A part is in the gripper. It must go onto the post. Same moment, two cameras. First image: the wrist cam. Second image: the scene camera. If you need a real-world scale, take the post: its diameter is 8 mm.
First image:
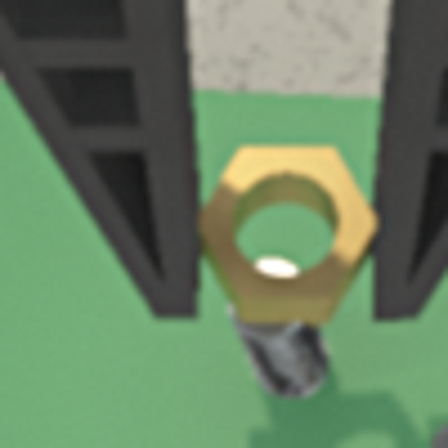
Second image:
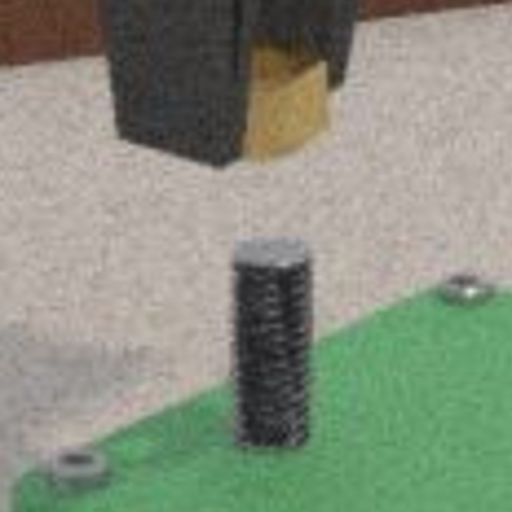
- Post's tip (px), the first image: (268, 298)
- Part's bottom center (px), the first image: (286, 252)
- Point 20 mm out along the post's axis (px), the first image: (235, 206)
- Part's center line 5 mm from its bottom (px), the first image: (286, 230)
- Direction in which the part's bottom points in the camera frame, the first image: [0.02, 0.17, 0.99]
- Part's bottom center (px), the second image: (251, 135)
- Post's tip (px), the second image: (272, 249)
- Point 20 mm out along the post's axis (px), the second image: (275, 41)
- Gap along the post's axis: 1.17 cm
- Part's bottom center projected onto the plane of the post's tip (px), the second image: (249, 258)
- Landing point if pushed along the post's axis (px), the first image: (301, 302)
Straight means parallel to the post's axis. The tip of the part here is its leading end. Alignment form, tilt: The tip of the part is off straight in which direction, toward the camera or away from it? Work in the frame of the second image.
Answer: The tip is off straight by 5.1° away from the camera.
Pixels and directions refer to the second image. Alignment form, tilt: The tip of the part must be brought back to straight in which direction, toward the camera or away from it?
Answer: The tip must be brought back 5.1° toward the camera.
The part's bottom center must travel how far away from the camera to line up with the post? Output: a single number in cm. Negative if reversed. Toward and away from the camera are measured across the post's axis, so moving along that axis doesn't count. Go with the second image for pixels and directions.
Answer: 0.24
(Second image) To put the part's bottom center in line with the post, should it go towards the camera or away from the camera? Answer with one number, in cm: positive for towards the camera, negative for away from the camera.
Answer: -0.24
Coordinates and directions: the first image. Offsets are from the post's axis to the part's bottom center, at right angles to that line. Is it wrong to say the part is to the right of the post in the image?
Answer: No
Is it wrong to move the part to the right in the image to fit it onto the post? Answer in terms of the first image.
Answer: Yes
